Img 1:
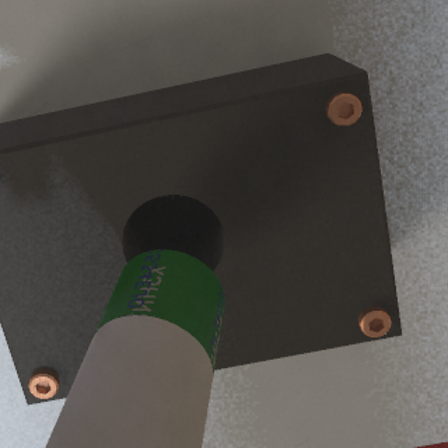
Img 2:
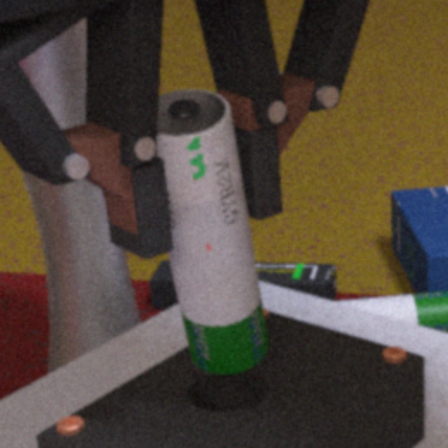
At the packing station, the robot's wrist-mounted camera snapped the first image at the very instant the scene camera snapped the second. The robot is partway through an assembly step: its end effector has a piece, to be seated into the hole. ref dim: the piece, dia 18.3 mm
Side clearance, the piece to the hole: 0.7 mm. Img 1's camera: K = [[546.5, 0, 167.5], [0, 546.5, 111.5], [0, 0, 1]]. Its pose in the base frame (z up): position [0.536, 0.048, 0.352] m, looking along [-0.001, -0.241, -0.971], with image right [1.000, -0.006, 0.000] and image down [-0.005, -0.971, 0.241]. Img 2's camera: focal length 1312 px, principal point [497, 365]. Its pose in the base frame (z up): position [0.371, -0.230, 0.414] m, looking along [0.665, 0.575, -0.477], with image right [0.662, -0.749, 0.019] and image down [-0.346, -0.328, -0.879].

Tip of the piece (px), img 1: [171, 292]
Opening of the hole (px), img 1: [173, 242]
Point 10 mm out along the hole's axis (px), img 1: [173, 269]
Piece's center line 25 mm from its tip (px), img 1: [132, 425]
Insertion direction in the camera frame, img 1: [0.00, -0.24, 0.97]
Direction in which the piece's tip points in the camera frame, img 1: [0.21, -0.39, 0.90]
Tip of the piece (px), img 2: [229, 348]
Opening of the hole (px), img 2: [228, 390]
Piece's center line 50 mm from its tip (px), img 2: [196, 173]
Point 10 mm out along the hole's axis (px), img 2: [225, 354]
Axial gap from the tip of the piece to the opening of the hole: 12.8 mm
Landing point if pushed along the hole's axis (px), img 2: [234, 395]
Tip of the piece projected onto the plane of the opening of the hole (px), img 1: [171, 255]
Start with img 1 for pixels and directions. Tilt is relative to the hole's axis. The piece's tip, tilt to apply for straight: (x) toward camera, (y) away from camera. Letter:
y
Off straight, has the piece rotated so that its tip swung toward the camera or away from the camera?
Toward the camera
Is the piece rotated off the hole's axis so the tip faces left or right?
Right
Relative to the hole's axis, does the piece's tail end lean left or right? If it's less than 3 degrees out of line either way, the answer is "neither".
Left
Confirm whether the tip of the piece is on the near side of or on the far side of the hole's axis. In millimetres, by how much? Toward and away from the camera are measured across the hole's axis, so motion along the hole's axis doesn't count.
Far side, 2.7 mm
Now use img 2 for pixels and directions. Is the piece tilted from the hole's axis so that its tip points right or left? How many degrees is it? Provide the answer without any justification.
Right, 4 degrees
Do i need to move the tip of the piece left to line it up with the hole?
Yes
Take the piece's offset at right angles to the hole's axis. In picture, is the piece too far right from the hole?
Yes
